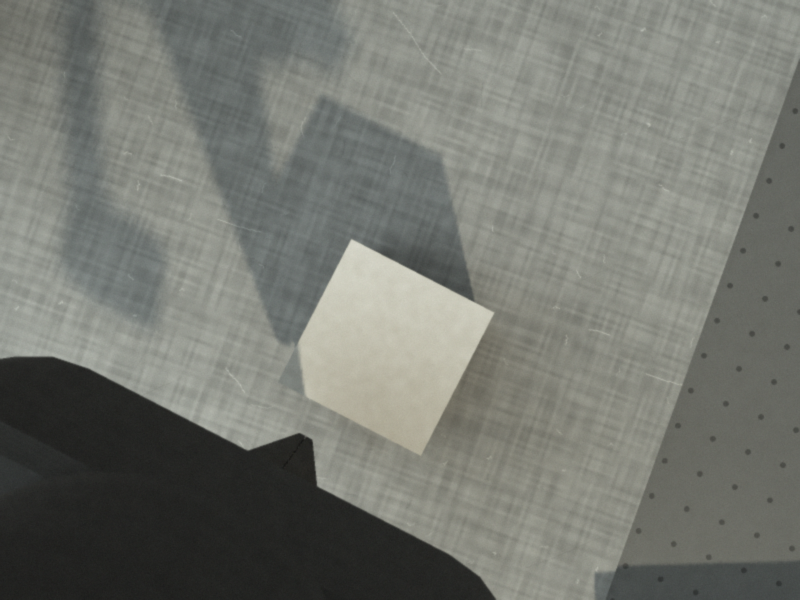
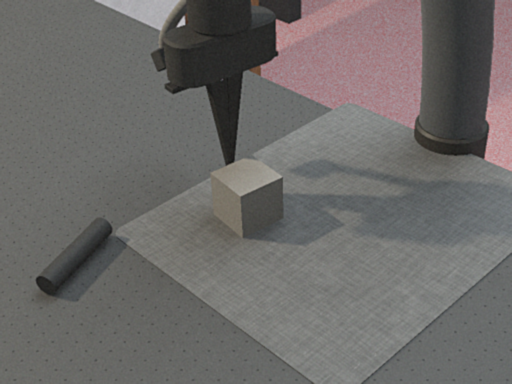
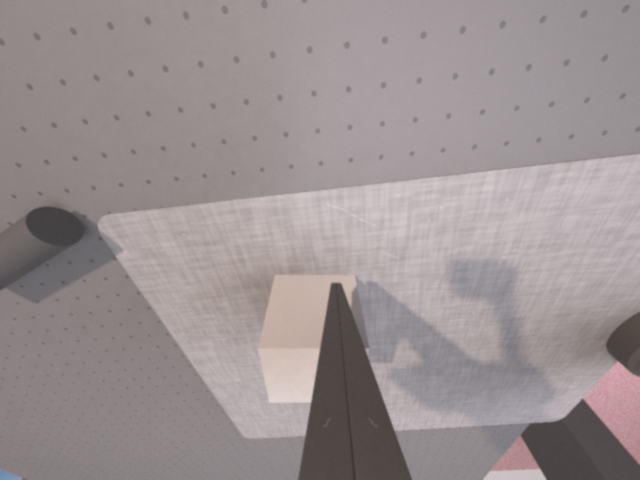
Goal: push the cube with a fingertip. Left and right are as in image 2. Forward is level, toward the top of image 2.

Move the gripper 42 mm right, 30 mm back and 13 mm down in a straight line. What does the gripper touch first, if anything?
The cube
